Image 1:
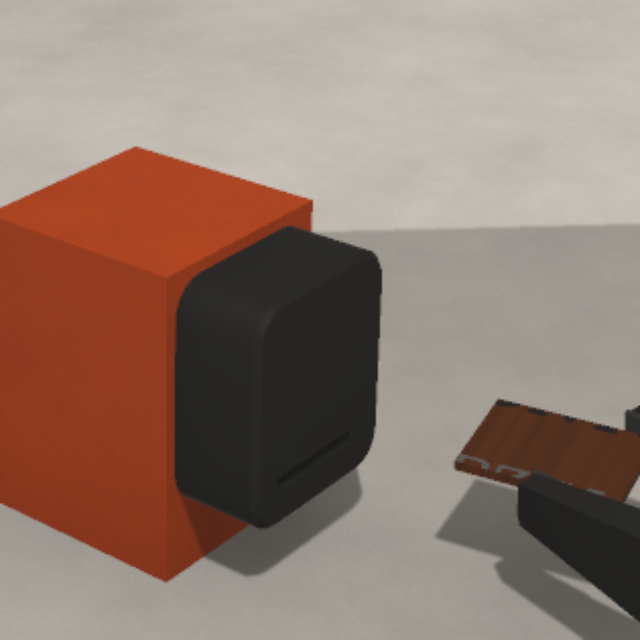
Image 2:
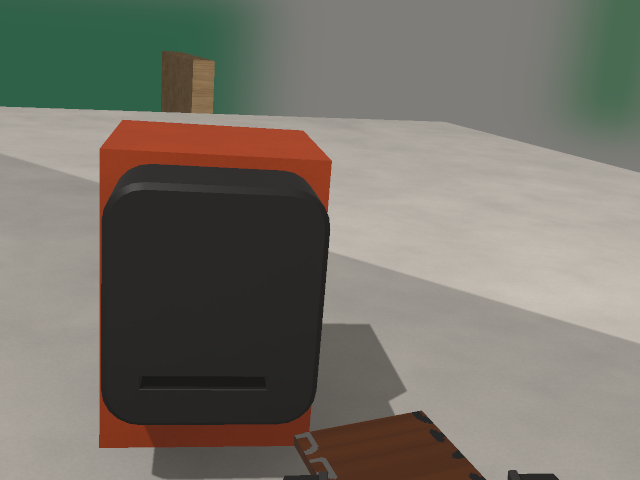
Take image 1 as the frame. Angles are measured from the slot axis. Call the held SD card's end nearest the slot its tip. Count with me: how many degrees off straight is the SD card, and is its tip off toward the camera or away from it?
9 degrees, toward the camera.
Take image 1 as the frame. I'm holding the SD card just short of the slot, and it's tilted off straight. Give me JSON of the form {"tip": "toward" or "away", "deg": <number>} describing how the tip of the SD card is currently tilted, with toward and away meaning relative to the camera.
{"tip": "toward", "deg": 9}
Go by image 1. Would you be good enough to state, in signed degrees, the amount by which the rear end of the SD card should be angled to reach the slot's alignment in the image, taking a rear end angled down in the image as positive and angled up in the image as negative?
+6°
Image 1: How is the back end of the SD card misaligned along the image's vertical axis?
Tilted up
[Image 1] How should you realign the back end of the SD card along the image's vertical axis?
Tilt it down
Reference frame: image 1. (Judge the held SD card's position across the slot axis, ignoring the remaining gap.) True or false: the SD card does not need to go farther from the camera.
True
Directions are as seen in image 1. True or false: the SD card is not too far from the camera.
False
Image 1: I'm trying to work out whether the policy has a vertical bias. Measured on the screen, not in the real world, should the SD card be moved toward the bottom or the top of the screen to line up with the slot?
Bottom
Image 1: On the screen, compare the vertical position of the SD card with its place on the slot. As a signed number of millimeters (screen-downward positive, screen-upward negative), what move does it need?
+16.3 mm
